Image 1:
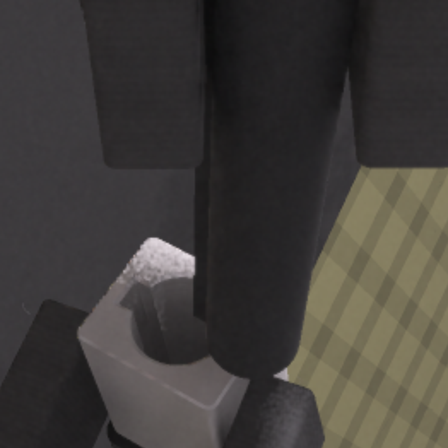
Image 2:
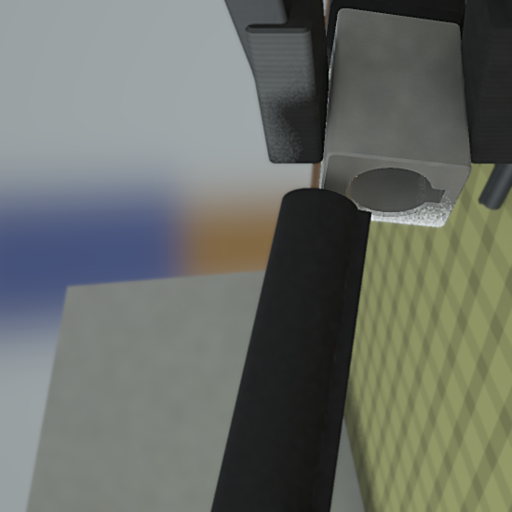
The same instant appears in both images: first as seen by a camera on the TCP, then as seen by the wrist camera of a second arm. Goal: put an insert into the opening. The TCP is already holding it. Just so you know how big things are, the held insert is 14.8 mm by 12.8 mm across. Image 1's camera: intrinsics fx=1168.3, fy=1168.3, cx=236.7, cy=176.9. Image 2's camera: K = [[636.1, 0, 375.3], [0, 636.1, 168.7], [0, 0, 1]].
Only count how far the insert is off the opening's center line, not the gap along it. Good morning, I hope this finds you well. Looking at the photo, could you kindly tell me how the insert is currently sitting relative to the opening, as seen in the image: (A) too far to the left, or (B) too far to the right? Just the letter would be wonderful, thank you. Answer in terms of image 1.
B
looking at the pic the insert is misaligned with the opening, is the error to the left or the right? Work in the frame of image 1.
to the right
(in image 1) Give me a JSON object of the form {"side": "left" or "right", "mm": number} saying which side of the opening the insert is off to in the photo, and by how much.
{"side": "right", "mm": 9.5}
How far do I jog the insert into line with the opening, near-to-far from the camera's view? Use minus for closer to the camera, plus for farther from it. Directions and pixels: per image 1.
+6.6 mm
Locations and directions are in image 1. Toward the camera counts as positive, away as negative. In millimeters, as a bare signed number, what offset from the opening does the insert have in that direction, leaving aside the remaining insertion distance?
6.6
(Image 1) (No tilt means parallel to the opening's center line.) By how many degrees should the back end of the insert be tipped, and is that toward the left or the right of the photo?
6°, toward the left.
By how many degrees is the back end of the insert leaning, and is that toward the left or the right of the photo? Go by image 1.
6°, toward the right.
